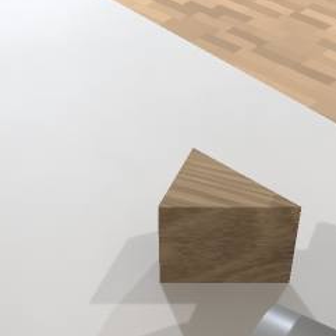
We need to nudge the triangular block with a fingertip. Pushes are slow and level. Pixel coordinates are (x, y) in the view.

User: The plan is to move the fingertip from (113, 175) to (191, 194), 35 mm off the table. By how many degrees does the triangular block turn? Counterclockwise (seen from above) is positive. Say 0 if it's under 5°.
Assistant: 0
